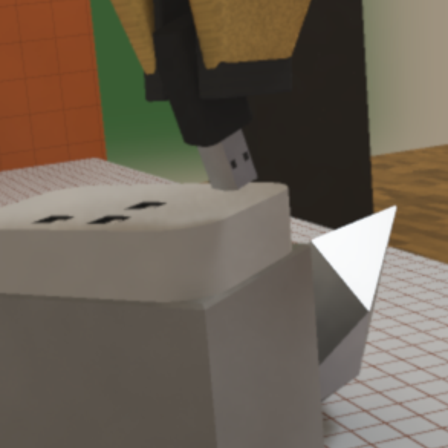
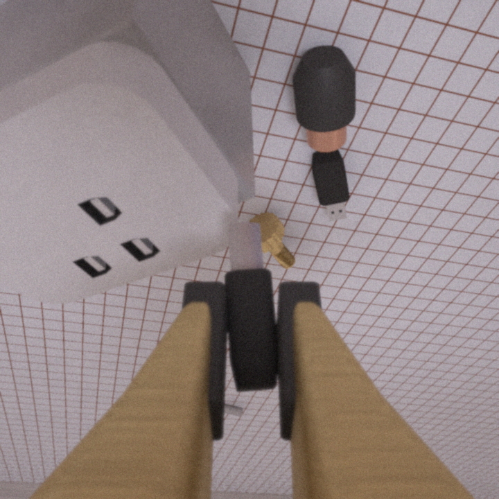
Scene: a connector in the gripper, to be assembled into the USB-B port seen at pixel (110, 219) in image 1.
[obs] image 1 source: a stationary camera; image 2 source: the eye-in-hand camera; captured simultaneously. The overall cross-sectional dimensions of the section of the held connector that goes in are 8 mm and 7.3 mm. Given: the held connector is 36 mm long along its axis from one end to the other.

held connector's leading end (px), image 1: (236, 182)
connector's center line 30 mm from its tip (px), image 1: (191, 51)
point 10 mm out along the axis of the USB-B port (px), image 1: (106, 176)
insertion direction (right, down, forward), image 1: [0.11, 0.97, 0.21]
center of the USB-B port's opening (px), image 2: (141, 248)
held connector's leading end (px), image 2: (243, 228)
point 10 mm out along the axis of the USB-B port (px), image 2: (137, 279)
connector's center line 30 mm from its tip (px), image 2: (253, 358)
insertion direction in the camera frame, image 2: [-0.02, -0.77, 0.64]
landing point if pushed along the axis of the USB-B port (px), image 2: (243, 204)
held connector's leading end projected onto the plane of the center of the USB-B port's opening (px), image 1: (239, 218)
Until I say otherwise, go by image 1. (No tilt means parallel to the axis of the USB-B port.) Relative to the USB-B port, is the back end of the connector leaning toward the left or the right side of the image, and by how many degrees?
Toward the left side, 14.2 degrees
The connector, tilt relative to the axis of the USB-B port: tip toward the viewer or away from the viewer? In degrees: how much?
away, 13.8 degrees
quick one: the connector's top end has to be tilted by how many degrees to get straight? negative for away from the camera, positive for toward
-13.8°
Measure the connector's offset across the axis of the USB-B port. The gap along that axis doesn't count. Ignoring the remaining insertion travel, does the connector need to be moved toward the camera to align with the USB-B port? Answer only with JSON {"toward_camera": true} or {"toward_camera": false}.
{"toward_camera": false}
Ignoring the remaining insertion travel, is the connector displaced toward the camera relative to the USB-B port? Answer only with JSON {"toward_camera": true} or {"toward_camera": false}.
{"toward_camera": true}
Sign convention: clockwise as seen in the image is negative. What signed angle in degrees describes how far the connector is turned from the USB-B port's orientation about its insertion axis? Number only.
-26.2
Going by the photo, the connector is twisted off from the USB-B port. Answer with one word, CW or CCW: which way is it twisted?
CW
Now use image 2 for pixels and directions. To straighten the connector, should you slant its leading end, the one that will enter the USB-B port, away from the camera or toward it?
away
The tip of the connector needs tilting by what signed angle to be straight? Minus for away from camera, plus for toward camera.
-18.9°
